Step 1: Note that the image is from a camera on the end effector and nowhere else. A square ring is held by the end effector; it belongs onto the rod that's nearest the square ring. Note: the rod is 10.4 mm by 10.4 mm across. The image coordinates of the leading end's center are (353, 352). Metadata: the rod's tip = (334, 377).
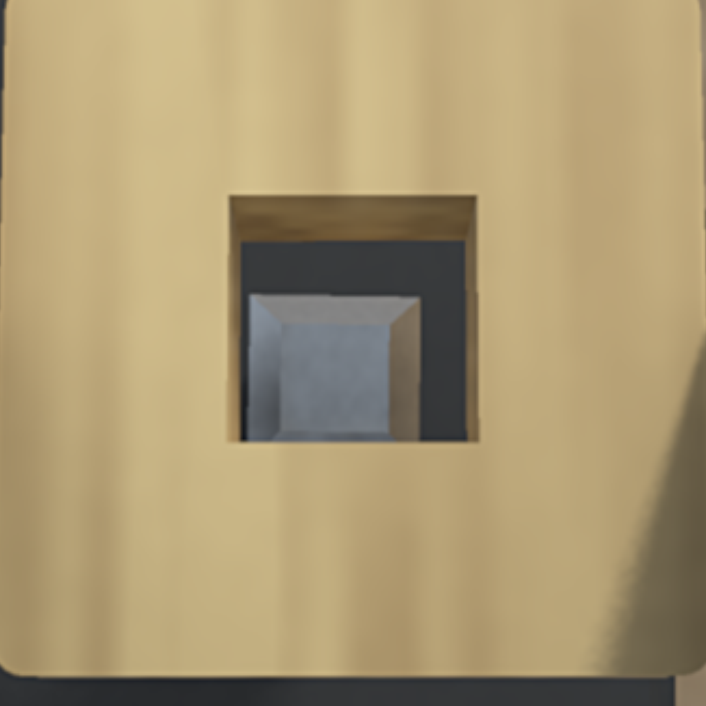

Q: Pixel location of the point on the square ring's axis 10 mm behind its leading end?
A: (352, 323)
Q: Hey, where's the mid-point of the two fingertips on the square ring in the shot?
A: (353, 305)
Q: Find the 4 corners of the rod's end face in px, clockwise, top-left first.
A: (281, 323), (389, 325), (388, 432), (279, 431)
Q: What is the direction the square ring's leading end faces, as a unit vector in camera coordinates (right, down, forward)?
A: [0.00, 0.15, 0.99]
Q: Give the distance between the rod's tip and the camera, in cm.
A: 12.8 cm
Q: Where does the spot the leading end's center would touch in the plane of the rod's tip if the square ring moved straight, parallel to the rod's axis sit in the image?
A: (351, 359)
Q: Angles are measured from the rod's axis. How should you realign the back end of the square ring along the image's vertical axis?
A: Tilt it down
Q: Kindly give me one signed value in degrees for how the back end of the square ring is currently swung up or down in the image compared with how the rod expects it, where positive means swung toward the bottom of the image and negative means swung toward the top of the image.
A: -3°
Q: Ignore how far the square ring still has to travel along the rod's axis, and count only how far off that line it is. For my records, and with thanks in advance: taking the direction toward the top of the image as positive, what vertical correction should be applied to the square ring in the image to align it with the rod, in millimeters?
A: -1.1 mm
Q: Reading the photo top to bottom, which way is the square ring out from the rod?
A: Toward the top
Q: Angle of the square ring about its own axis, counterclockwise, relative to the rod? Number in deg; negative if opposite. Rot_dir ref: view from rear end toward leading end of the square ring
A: 1
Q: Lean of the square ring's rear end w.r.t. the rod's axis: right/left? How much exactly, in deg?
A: Left, 1°
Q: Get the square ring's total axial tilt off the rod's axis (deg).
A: 3°
